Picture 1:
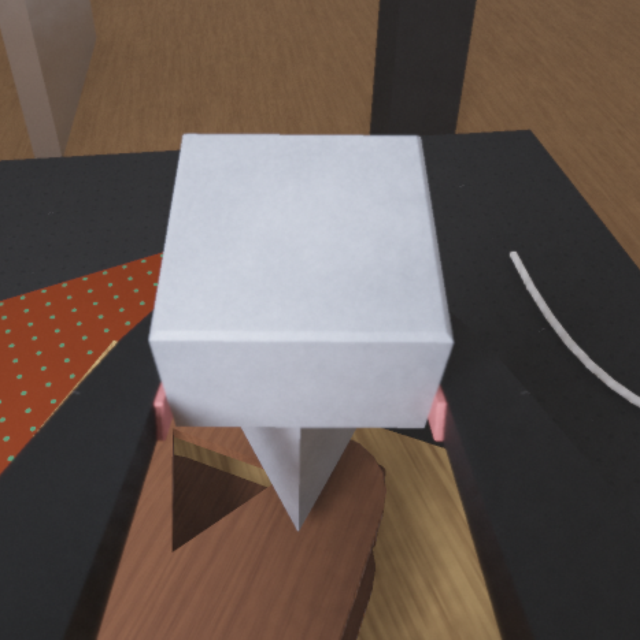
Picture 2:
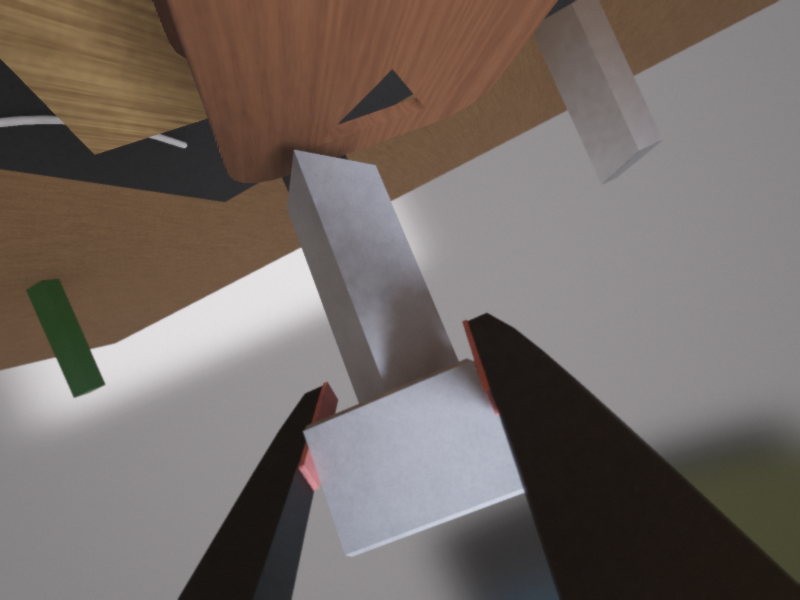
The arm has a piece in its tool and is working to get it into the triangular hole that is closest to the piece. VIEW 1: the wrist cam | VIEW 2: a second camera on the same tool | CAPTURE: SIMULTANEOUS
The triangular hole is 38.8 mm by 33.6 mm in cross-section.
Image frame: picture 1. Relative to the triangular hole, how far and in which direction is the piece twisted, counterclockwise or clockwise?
It's twisted 22° counterclockwise.

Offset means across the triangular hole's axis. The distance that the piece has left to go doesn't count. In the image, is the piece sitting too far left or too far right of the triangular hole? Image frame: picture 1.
Right

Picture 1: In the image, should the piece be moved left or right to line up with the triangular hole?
Left

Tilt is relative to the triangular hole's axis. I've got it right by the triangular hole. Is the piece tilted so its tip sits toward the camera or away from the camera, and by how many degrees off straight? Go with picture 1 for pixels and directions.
Tip away from the camera, 12°

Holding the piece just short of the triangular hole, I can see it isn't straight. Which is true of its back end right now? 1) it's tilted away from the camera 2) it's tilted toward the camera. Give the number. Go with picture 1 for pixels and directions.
2
